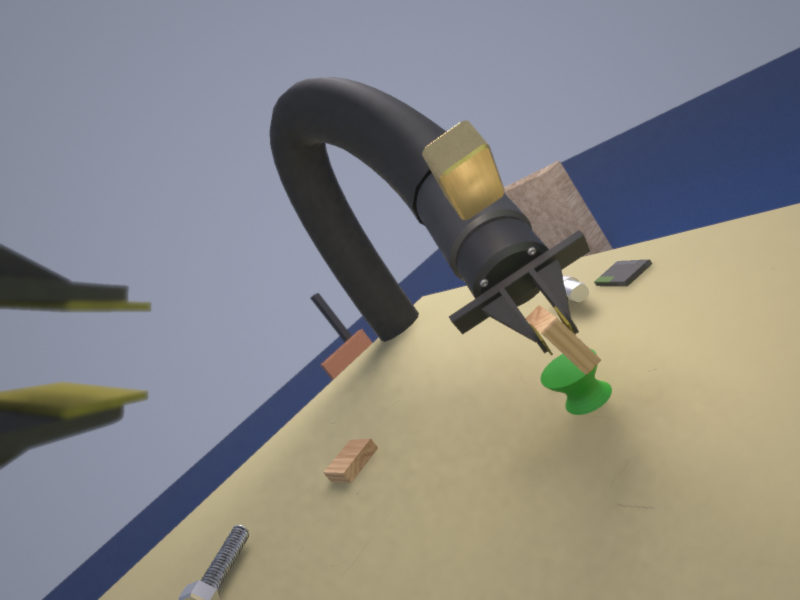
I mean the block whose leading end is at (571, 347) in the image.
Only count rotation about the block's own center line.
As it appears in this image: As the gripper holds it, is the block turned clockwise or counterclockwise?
Counterclockwise

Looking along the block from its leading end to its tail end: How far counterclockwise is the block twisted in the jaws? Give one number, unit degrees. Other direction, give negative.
12

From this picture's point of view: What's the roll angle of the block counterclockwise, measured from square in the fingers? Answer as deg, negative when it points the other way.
12
